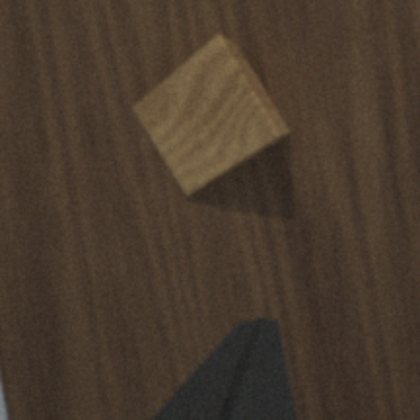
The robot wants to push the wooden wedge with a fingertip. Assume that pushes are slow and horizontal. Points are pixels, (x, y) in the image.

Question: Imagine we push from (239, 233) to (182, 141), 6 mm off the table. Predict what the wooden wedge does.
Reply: It slides, and turns clockwise by about 35° (seen from above).
